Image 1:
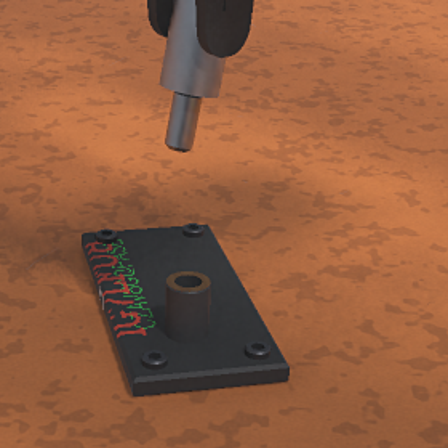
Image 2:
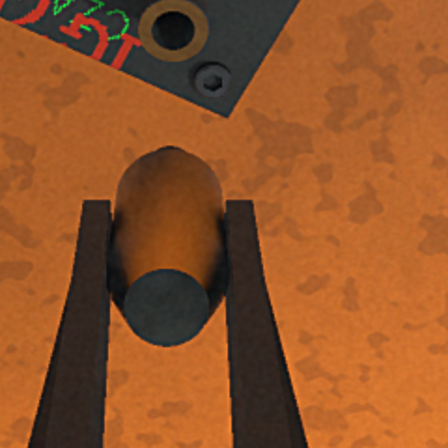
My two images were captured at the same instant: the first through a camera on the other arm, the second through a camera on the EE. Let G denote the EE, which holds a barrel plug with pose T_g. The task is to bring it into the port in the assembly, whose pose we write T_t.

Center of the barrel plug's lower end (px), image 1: [177, 149]
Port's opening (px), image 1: [188, 281]
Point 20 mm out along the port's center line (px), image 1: [191, 189]
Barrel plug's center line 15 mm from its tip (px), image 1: [193, 67]
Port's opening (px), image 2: [173, 30]
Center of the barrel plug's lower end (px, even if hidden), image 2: [170, 166]
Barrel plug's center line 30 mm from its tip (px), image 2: [167, 271]
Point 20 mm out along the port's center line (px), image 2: [173, 104]
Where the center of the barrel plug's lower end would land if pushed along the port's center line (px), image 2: [169, 52]
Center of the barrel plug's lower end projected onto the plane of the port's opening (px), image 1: [174, 285]
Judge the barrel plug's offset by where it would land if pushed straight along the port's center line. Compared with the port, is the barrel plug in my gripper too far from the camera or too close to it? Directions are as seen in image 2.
It's too far from the camera.
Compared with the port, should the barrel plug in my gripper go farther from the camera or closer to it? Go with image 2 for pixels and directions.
It should go closer to the camera.
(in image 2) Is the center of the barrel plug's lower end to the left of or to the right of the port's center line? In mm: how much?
Left, 0.5 mm
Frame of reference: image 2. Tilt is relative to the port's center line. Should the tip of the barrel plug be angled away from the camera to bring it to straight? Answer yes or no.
no
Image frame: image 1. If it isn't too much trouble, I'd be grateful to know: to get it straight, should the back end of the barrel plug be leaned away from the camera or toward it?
Toward
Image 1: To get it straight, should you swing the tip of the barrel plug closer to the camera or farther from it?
farther
